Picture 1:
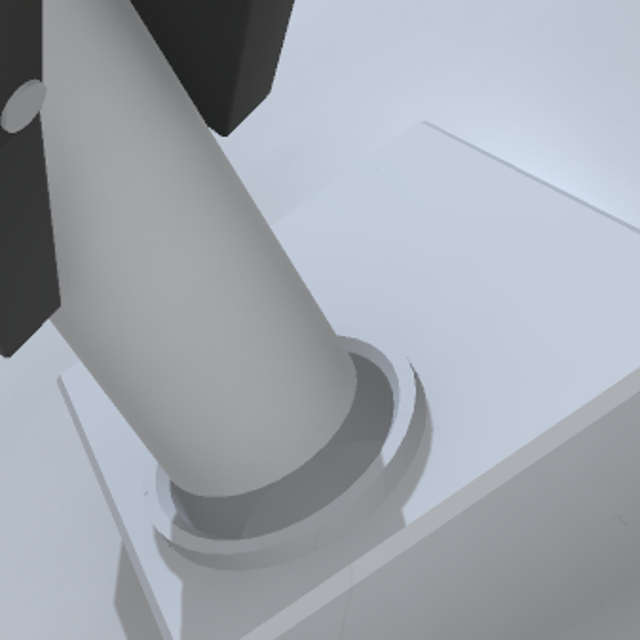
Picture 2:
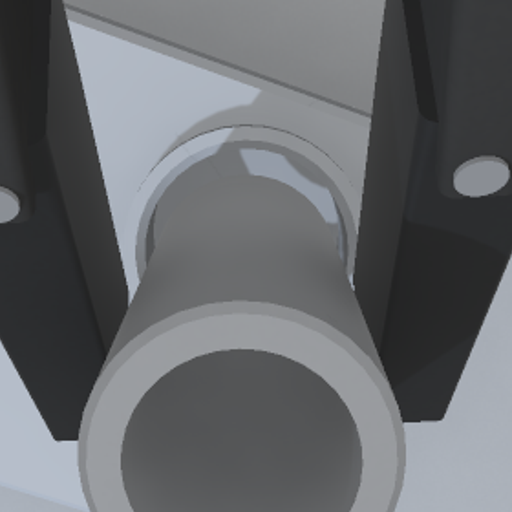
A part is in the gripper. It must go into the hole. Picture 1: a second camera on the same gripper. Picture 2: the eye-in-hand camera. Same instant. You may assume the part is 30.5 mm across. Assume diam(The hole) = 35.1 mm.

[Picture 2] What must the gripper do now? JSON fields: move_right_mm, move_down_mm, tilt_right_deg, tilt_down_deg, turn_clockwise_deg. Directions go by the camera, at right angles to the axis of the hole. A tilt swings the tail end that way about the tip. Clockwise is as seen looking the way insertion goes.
{"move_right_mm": 0.1, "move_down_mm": -1.3, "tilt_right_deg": 1, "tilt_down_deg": 0, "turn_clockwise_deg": 0}
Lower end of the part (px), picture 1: (255, 412)
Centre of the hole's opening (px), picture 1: (271, 431)
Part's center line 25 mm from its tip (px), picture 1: (166, 282)
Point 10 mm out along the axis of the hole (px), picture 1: (237, 382)
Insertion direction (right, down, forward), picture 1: [0.54, 0.73, 0.41]
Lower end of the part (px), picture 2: (246, 267)
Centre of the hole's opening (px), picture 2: (246, 255)
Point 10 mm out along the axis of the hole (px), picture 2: (247, 267)
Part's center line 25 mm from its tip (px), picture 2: (245, 301)
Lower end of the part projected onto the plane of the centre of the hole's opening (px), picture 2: (246, 263)
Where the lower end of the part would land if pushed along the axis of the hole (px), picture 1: (266, 427)
